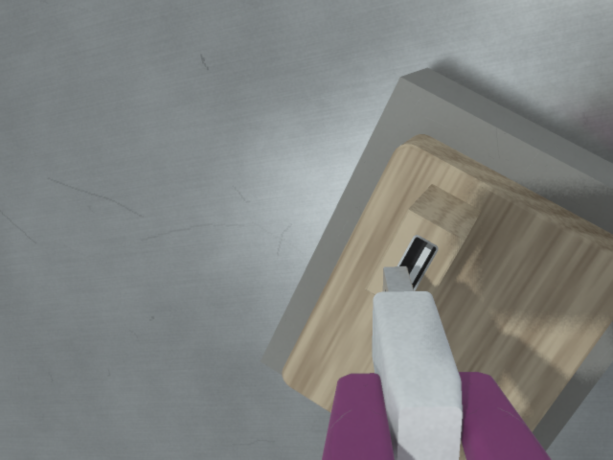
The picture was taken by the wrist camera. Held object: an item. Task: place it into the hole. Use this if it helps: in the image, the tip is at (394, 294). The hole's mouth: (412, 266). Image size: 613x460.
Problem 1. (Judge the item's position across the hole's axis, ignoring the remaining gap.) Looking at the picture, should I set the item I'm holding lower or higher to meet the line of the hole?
higher
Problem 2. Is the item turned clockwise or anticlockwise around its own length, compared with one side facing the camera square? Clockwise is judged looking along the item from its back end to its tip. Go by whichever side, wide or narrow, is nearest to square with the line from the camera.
Clockwise
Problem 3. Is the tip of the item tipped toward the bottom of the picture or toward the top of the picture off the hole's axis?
Up
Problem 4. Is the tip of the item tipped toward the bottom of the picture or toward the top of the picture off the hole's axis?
Up
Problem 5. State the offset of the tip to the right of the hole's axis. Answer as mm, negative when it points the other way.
-0.8
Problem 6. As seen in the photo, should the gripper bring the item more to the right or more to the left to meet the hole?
It should bring it more to the right.
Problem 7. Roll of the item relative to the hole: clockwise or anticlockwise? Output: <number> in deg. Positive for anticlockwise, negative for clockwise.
25
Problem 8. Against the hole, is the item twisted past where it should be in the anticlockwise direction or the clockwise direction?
anticlockwise
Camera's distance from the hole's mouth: 15.3 cm
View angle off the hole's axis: 22 degrees
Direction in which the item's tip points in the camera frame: [0.00, -0.38, 0.93]
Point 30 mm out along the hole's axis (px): (373, 322)
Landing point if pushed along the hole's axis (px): (408, 274)
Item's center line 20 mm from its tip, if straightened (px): (365, 335)
